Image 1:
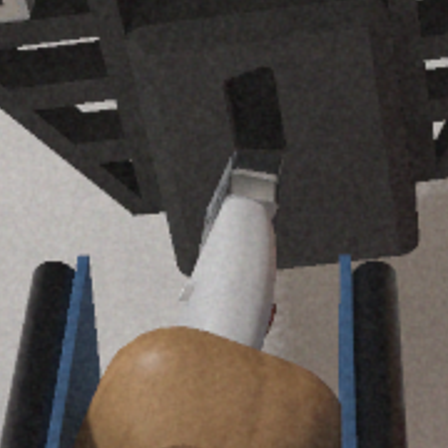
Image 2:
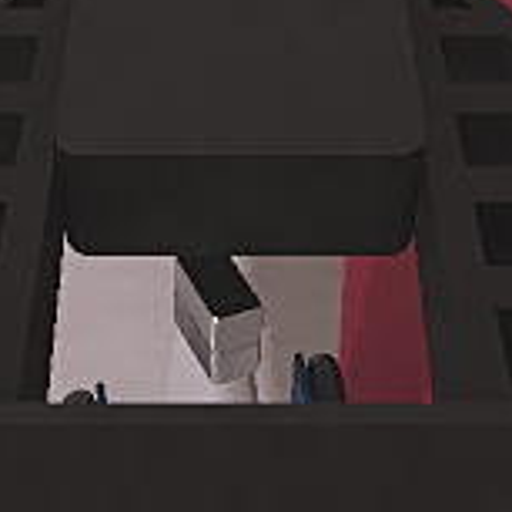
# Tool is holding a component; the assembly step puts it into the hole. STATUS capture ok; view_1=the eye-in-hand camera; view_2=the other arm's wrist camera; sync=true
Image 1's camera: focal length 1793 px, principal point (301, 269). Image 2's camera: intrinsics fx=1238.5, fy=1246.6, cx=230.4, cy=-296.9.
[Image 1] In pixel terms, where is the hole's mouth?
(256, 113)
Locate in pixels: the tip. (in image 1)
(242, 189)
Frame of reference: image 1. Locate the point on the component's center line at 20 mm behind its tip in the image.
(228, 286)
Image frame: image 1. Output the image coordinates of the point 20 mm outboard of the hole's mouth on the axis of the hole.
(249, 205)
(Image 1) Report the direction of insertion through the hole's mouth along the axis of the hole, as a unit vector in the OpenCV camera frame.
[0.01, -0.56, 0.83]
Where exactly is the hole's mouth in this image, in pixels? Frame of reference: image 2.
(221, 159)
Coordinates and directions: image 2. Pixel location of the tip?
(215, 276)
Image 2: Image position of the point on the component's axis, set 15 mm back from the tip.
(213, 365)
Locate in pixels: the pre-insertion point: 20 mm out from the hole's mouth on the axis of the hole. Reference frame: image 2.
(222, 283)
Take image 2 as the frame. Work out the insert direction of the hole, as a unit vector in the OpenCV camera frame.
[0.00, -0.84, -0.54]
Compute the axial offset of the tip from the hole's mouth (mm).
17.6
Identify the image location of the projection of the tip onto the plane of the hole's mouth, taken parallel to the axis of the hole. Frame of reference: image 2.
(213, 165)
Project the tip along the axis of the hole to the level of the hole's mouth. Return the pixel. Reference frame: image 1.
(248, 109)
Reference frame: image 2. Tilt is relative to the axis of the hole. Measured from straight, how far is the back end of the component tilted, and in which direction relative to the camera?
3.3°, toward the camera
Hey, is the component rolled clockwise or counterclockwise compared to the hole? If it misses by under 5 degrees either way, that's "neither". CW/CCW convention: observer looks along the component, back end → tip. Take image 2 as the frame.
clockwise
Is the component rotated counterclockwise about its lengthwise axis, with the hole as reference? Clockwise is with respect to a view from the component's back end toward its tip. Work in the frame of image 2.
no
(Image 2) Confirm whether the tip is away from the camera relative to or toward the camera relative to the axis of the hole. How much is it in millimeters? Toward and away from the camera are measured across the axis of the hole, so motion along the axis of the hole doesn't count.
0.7 mm toward
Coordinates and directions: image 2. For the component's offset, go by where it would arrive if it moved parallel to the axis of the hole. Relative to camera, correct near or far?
Far
